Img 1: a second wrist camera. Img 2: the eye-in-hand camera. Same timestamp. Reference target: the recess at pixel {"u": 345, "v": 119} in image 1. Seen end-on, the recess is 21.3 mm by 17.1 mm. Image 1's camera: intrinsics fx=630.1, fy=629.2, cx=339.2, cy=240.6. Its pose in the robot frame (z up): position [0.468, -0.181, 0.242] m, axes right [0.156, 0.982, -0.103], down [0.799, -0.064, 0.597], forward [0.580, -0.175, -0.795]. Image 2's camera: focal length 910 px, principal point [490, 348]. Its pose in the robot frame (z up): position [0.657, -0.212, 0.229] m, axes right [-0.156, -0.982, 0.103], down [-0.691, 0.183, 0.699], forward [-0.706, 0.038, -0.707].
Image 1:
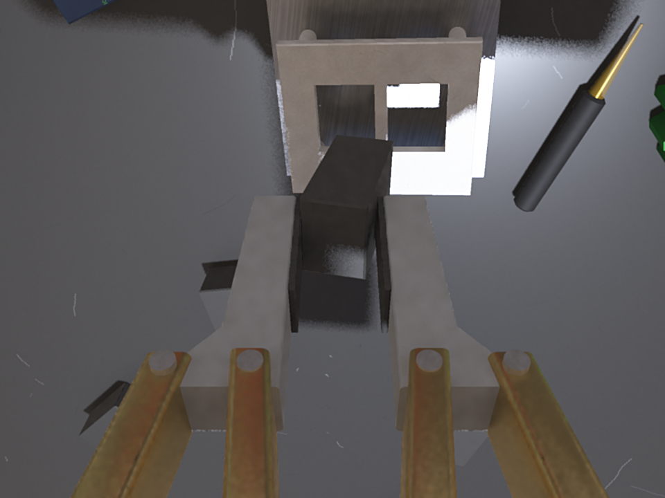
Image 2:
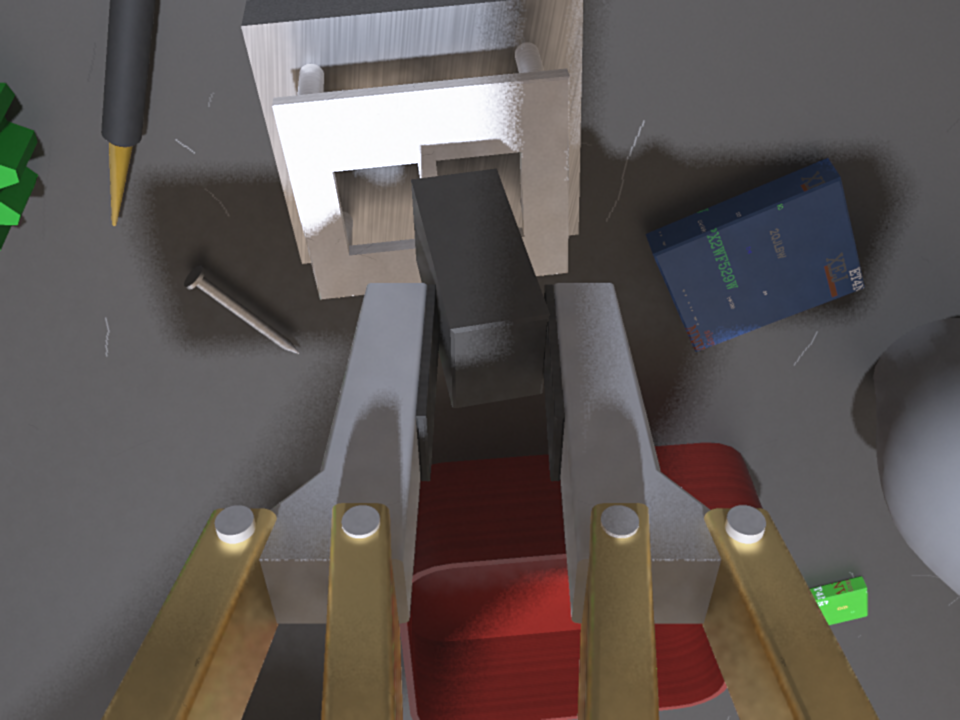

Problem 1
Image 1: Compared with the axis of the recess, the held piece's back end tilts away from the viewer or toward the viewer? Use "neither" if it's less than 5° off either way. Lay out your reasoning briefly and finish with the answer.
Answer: If it were straight, the held piece would be seen about 31° from end-on
It's seen about 28° from end-on
Its back end leans 31 - 28 = 3° toward the viewer, so its tip points away from the viewer
Answer: neither
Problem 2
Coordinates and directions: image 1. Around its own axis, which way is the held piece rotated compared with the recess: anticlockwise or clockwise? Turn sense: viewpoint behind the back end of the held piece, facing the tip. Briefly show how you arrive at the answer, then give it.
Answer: Across its tip, its midline runs from [338, 167] to [389, 173]
Matched to the recess, that would run from [338, 168] to [389, 171]
So it's rolled about 3° clockwise
Answer: clockwise
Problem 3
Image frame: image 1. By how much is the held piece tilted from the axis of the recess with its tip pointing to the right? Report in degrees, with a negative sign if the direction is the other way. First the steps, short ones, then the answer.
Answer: Tip at [363, 170]
30 mm back along its center line: [340, 223]
If it were straight, that would be at [354, 233]
The difference has a component of 15.9 px to the left
At about 4.17 px/mm, that's 15.9 / 4.17 = 3.8 mm
Its back end leans asin(3.8 / 30) = 7° that way, so its tip points to the right
Answer: 7
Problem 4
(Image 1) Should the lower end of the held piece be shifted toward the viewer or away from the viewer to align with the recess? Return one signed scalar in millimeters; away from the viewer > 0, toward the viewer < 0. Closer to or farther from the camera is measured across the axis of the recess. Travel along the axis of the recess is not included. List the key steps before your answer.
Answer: Image 1: tip at [363, 170], recess at [345, 119]
Image 2: tip at [454, 214], recess at [481, 200]
Let g be the gap along the axis, d the offset away from image 1's camera, and s the offset to the right in image 1
s ≈ 7.6 mm
In image 1 it looks 12.5 mm out along the axis: 0.45 g + 0.89 d - 0.04 s = 12.5
In image 2 it looks 1.7 mm out along the axis: 0.58 g - 0.78 d - 0.22 s = 1.7
Solving: g = 15.0 mm, d = 6.8 mm
Answer: -6.8
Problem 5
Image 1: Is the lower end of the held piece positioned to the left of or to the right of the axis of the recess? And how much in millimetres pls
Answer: right, 7.6 mm
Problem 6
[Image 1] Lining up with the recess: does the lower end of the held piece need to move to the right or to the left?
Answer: left
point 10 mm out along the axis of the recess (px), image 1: [342, 135]
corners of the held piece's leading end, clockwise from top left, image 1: [338, 136], [391, 141], [387, 202], [337, 196]
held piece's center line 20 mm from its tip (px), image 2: [476, 288]
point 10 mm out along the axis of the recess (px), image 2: [486, 229]
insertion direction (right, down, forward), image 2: [-0.10, -0.70, 0.71]
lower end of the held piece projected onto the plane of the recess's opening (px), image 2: [448, 169]
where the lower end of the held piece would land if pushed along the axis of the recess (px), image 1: [367, 144]
